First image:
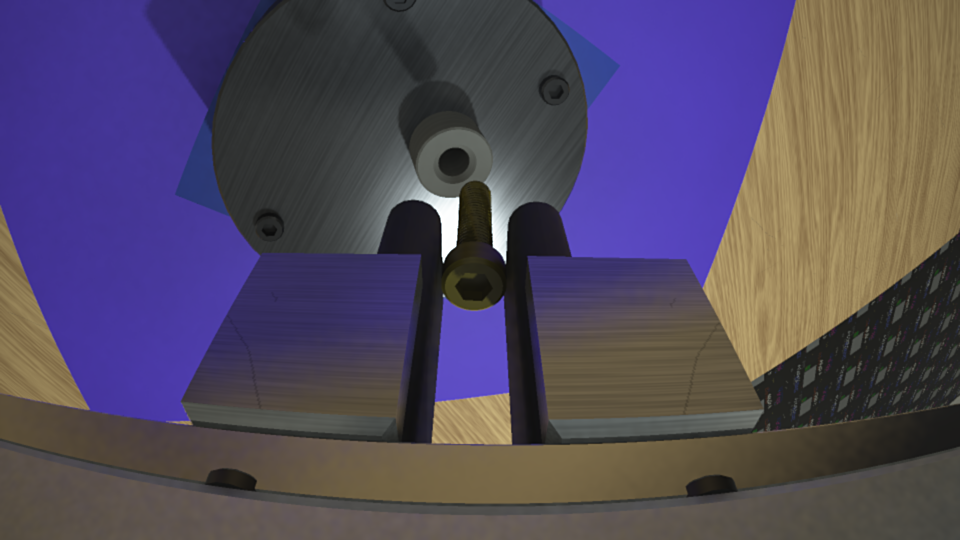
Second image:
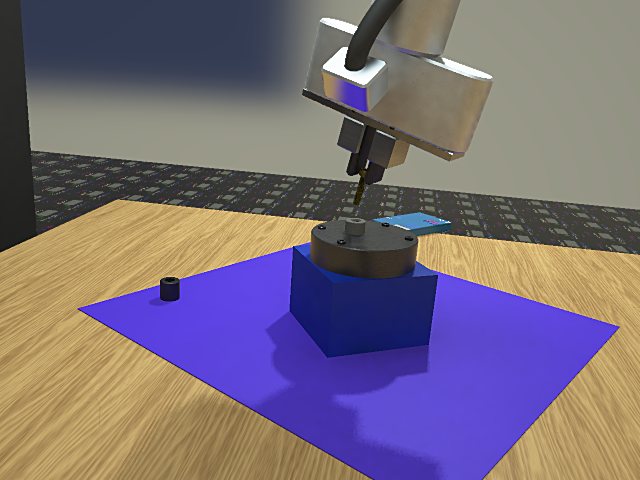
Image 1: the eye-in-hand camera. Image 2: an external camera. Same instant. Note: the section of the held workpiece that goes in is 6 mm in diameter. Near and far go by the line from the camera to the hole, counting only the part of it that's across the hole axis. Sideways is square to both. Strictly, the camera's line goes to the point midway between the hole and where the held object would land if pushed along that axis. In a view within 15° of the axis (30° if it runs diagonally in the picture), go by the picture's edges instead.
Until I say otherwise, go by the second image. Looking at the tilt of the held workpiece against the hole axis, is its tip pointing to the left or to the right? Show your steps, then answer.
Tip at (356, 204)
20 mm back along its center line: (362, 181)
If it were straight, that would be at (358, 179)
The difference has a component of 4.7 px to the right
At about 1.27 px/mm, that's 4.7 / 1.27 = 3.7 mm
Its back end leans asin(3.7 / 20) = 11° that way, so its tip points to the left
Answer: Left
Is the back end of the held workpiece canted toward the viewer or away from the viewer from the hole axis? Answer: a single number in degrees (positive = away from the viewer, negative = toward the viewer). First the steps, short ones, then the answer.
If it were straight, the held workpiece would be seen about 77° from end-on
It's seen about 67° from end-on
Its back end leans 77 - 67 = 10° toward the viewer, so its tip points away from the viewer
Answer: -10
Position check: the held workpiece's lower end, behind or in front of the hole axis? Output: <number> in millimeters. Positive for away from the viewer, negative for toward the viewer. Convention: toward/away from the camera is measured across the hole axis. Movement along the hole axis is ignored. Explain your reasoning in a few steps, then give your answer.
The second image: tip at (356, 204), hole at (355, 220)
The first image: tip at (475, 194), hole at (455, 164)
Let g be the gap along the axis, d the offset away from the second image's camera, and s the offset to the right in the second image
s ≈ -0.9 mm
In the second image it looks 13.0 mm out along the axis: 0.97 g + 0.25 d = 13.0
In the first image it looks 6.6 mm out along the axis: 0.47 g + 0.87 d + 0.11 s = 6.6
Solving: g = 13.3 mm, d = 0.5 mm
Answer: 0.5
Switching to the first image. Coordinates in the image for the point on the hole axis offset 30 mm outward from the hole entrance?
(493, 243)
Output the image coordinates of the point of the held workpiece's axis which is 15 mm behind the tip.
(474, 234)
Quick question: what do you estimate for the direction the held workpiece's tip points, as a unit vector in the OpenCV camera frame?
[0.00, -0.55, 0.83]
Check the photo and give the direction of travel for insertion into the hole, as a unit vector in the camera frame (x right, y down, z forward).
[-0.25, -0.59, 0.77]
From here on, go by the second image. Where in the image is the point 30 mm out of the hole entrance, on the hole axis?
(359, 183)
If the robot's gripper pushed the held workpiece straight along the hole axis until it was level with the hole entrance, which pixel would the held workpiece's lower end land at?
(354, 220)
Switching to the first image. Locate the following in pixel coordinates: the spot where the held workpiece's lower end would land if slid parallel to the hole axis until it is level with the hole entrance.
(459, 163)
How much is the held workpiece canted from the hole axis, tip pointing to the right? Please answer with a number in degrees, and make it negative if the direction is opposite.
12
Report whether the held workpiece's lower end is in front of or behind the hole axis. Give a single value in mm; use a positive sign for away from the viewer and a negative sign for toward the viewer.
0.4
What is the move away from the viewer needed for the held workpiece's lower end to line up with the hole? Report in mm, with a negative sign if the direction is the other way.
-0.4
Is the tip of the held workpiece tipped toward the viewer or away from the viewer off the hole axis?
Away
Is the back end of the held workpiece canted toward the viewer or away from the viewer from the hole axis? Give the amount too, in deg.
9 deg toward
